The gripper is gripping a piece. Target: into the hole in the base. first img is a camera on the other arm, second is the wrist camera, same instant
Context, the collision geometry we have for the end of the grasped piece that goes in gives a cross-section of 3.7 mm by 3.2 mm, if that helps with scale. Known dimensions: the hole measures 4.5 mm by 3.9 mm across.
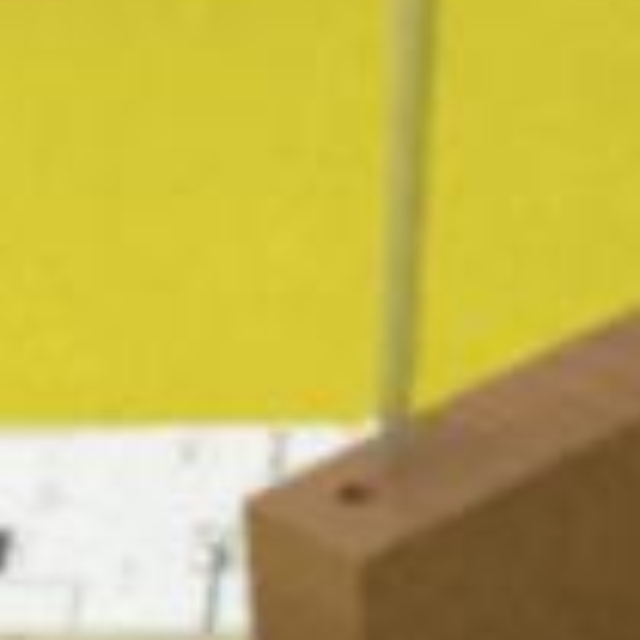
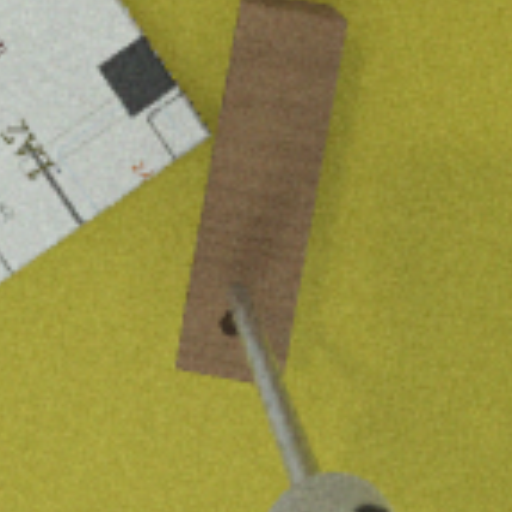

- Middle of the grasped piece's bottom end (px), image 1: (392, 459)
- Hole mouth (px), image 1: (356, 493)
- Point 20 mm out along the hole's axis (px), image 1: (346, 313)
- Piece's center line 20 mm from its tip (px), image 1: (401, 288)
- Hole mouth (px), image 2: (233, 324)
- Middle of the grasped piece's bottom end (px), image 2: (236, 293)
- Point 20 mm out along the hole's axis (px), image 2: (231, 371)
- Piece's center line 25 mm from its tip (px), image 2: (259, 354)
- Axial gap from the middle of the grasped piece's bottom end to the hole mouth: 2 mm
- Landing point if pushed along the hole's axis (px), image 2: (236, 290)
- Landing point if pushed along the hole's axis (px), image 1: (392, 473)
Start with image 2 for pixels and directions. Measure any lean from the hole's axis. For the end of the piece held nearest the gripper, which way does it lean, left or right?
right
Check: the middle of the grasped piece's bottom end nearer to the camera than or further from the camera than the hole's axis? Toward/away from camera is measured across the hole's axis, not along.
Nearer
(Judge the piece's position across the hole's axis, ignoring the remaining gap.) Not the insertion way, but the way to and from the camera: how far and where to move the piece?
5 mm farther from the camera
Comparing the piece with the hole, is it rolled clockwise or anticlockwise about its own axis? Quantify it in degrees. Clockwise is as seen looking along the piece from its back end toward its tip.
Can't tell exactly from this view: probably between 6 deg anticlockwise and 42 deg anticlockwise. I'd look again from closer, or from another side.
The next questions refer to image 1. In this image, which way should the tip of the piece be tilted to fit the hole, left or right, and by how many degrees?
Right, 5 degrees
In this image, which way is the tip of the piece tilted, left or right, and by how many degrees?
Left, 5 degrees
